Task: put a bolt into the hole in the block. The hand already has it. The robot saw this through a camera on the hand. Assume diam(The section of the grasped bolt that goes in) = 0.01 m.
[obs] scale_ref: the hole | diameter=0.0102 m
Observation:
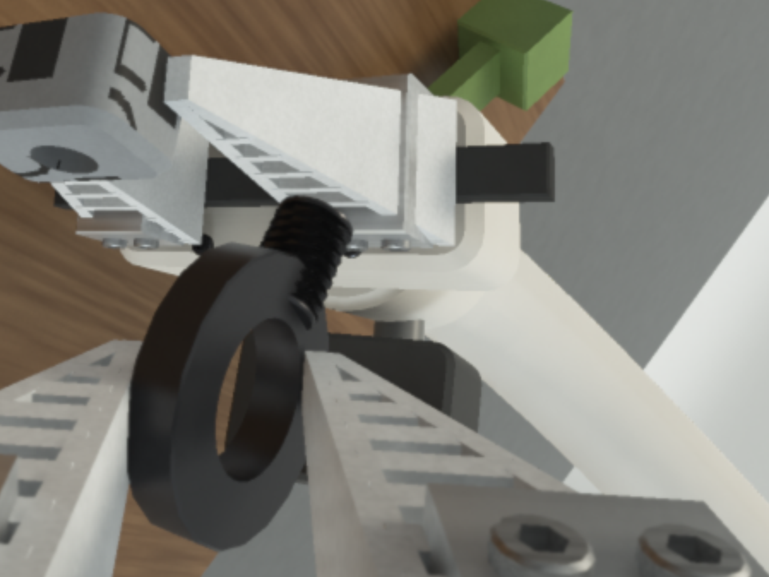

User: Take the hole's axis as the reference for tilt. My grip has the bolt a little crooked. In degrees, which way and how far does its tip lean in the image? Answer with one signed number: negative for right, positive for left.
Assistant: -16°
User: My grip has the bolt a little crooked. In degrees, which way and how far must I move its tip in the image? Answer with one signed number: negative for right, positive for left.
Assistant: 16°
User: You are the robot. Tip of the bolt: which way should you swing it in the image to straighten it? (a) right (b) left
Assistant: b
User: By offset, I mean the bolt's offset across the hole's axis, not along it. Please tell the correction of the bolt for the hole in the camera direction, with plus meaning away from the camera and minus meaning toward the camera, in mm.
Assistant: +19.8 mm
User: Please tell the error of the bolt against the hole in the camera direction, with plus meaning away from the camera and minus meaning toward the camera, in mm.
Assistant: -19.8 mm
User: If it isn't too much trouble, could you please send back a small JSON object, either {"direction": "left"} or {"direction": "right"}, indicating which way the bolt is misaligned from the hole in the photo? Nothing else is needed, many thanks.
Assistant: {"direction": "right"}
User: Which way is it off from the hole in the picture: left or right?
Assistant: Right
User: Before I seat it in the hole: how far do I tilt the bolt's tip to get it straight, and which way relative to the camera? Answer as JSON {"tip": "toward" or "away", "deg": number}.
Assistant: {"tip": "toward", "deg": 7}
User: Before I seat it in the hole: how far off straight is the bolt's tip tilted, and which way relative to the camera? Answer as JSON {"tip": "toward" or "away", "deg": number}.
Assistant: {"tip": "away", "deg": 7}
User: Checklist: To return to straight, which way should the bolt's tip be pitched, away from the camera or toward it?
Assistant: The tip should be pitched 7° toward the camera.
